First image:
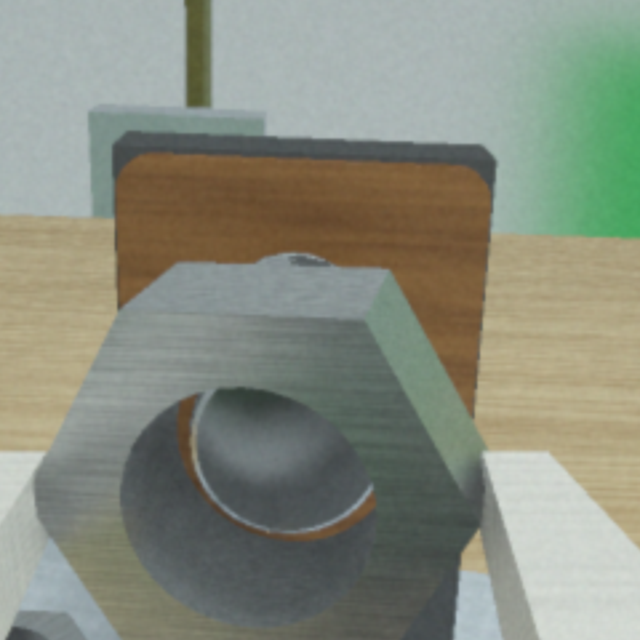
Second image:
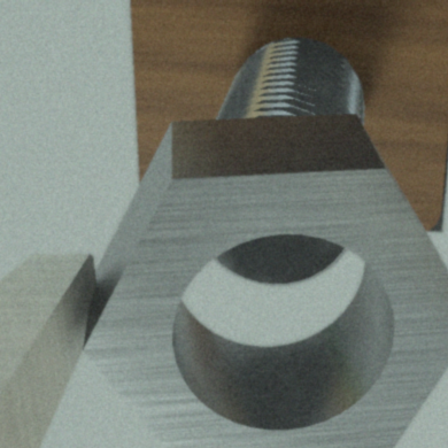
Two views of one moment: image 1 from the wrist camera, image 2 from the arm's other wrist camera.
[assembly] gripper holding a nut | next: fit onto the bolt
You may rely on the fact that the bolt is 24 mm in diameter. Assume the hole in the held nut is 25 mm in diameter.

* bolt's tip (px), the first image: [288, 446]
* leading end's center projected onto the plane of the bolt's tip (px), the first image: [287, 415]
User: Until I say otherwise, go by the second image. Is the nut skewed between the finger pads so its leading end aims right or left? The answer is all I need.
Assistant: left
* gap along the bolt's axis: 7.8 mm
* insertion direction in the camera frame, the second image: [0.02, -0.45, 0.89]
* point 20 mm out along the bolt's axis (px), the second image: [259, 273]
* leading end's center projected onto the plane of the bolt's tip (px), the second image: [274, 237]
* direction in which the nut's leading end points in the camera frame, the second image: [-0.14, -0.46, 0.88]
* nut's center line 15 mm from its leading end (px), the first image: [258, 490]
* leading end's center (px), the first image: [286, 438]
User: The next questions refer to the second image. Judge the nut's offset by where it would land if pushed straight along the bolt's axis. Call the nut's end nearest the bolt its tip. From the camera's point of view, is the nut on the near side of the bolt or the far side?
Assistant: The far side.
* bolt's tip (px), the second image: [273, 210]
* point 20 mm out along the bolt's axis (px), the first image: [285, 516]
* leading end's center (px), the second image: [269, 261]
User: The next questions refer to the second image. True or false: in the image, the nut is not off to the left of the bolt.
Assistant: True
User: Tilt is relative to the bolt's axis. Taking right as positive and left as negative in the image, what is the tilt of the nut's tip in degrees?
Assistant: -10°
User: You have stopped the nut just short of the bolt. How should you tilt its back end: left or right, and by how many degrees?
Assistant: Left, 10°
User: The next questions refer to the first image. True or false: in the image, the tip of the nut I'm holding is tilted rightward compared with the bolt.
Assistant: True
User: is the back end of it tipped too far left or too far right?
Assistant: left
